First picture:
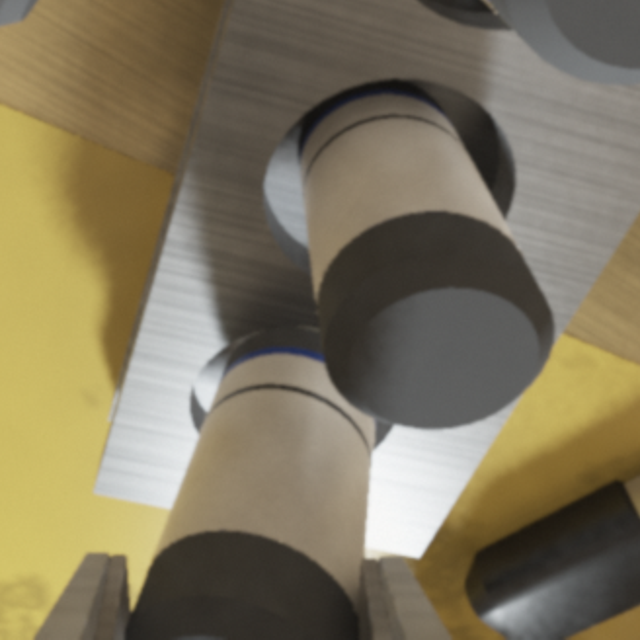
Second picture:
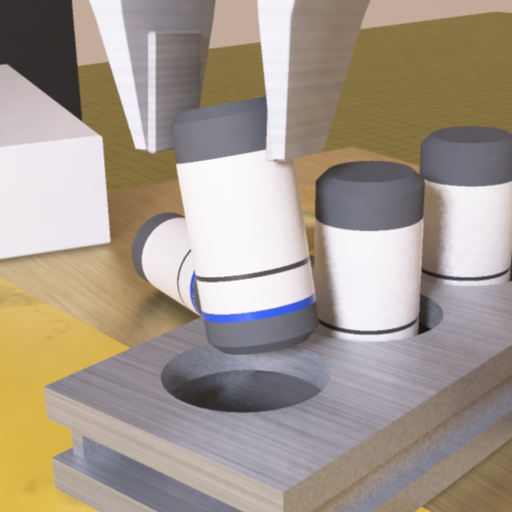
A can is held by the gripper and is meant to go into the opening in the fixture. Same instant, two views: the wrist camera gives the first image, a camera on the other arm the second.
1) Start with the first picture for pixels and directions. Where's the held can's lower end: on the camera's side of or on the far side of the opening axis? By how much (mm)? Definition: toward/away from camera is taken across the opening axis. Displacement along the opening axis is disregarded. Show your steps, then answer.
The first picture: leading end at (300,383), opening at (294,407)
The second picture: leading end at (264,342), opening at (245,373)
Let g be the gap along the axis, d the offset away from the first picture's camera, and s the offset to the right in the first picture
s ≈ 1.1 mm
In the first picture it looks -3.1 mm out along the axis: 0.72 g + 0.69 d = -3.1
In the second picture it looks 5.5 mm out along the axis: 0.9 g - 0.4 d - 0.15 s = 5.5
Solving: g = 2.9 mm, d = -7.6 mm
Answer: 7.6 mm to the camera's side
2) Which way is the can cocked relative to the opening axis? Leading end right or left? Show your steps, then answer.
Leading end at (300,383)
30 mm back along its center line: (256,576)
If it were straight, that would be at (319,606)
The difference has a component of 59.7 px left
At about 10.21 px/mm, that's 59.7 / 10.21 = 5.8 mm
Its tail end leans asin(5.8 / 30) = 11° that way, so its leading end points right
Answer: right
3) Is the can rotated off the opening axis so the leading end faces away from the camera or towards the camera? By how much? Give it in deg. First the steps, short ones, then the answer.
If it were straight, the can would be seen about 45° from end-on
It's seen about 38° from end-on
Its tail end leans 45 - 38 = 7° towards the camera, so its leading end points away from the camera
Answer: 7 degrees away
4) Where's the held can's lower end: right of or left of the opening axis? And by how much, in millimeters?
1.1 mm right
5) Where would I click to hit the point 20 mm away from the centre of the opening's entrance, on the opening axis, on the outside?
(303,536)
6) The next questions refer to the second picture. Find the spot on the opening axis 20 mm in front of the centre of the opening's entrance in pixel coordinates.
(242,265)
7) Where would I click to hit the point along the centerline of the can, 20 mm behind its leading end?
(246,233)
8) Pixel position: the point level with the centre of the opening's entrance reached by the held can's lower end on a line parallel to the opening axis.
(264,357)
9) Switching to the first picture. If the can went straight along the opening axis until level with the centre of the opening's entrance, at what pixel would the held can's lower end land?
(299,367)
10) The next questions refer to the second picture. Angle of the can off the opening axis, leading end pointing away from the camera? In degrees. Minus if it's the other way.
-11
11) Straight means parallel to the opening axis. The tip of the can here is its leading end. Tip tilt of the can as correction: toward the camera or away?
As correction, the tip should be tilted 11° away from the camera.
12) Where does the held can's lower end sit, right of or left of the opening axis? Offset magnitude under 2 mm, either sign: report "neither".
right
